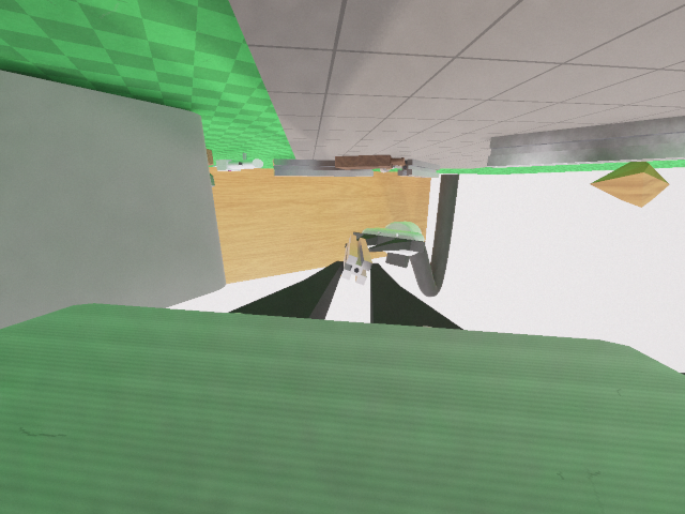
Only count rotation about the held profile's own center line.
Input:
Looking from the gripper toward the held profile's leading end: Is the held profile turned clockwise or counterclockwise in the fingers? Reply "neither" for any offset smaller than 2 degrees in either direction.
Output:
Clockwise

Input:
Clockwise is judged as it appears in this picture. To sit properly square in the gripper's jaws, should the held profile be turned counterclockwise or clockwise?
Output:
Counterclockwise
